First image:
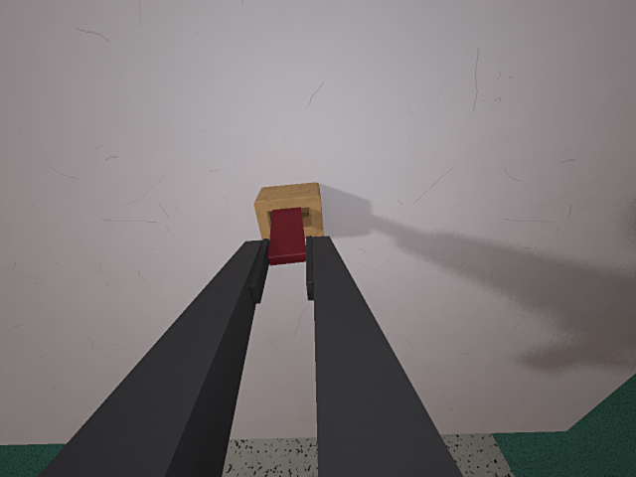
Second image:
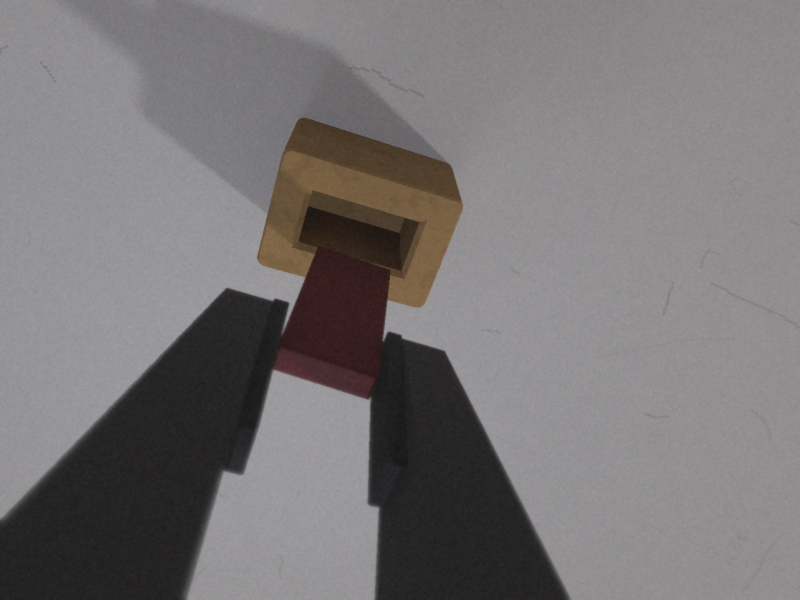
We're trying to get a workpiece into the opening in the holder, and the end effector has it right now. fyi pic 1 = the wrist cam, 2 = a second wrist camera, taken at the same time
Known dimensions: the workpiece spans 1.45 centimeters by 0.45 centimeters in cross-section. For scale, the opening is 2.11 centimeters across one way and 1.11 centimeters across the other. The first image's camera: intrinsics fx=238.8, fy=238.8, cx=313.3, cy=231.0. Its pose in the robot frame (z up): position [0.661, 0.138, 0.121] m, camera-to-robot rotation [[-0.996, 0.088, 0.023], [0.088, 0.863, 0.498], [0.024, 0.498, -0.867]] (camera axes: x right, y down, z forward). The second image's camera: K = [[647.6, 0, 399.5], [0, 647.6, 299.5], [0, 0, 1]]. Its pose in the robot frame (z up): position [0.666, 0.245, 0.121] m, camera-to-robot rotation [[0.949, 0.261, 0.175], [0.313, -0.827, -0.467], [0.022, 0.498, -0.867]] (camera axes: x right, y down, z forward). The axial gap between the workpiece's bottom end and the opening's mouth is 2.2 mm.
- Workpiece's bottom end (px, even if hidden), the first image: (287, 211)
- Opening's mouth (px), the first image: (290, 220)
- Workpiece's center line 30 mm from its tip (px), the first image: (287, 246)
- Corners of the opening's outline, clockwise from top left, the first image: (268, 212), (308, 209), (310, 227), (272, 230)
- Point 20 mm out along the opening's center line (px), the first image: (287, 240)
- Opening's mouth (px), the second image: (358, 234)
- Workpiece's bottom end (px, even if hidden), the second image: (351, 267)
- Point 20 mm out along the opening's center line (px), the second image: (354, 284)
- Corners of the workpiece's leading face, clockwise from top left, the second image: (320, 247), (387, 270), (381, 286), (315, 263)
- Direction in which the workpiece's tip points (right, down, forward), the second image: [0.03, -0.43, 0.90]
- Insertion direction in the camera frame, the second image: [-0.02, -0.50, 0.87]
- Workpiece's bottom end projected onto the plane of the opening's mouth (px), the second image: (351, 262)
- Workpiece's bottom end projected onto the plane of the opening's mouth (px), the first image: (287, 210)
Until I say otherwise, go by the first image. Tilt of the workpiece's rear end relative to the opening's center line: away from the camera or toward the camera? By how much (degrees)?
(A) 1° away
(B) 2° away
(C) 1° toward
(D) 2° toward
B
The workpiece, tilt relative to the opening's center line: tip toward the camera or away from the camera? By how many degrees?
Toward, 2°
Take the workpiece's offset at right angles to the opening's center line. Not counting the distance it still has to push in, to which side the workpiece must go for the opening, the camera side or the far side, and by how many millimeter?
To the far side, 5.7 mm.
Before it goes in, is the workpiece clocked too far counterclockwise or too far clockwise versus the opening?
clockwise
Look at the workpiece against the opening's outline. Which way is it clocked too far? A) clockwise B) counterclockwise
A
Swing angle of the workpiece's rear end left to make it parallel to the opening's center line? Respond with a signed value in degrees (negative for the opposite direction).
5
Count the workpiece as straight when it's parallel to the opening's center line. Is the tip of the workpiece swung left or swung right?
It's swung left.
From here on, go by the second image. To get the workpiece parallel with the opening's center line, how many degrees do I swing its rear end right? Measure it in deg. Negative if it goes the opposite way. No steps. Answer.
3
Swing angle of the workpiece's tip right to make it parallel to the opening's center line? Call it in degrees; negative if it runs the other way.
-3
